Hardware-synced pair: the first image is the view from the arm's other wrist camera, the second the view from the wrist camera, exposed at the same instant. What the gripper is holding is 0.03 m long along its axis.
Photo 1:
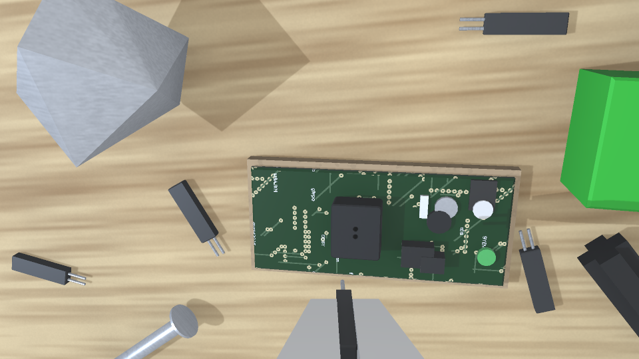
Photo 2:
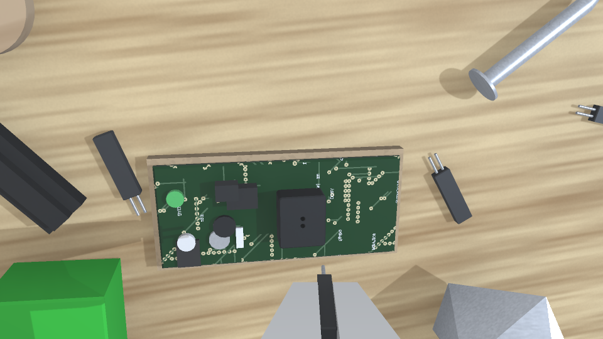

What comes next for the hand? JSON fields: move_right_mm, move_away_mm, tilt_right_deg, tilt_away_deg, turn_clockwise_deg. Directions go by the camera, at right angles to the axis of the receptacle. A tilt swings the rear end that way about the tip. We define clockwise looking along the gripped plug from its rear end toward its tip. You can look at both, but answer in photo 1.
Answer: {"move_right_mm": 0.0, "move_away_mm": -0.5, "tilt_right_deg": -9, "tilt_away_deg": 2, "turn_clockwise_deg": 0}
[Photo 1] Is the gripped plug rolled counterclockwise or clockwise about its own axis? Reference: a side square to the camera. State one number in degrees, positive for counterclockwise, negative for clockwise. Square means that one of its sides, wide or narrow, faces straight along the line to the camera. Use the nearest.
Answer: -5
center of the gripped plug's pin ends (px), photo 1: [342, 285]
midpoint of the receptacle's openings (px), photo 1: [355, 233]
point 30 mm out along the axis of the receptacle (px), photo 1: [344, 277]
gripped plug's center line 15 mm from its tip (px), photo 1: [344, 318]
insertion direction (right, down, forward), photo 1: [0.16, -0.29, 0.95]
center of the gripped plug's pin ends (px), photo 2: [323, 270]
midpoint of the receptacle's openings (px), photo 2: [302, 222]
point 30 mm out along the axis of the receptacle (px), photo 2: [319, 265]
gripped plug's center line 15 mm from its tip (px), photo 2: [325, 301]
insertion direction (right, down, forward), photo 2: [-0.16, -0.30, 0.94]
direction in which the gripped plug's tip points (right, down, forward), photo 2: [0.00, -0.29, 0.96]
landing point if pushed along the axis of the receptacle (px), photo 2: [303, 221]
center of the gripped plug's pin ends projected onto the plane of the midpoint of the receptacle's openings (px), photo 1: [355, 234]
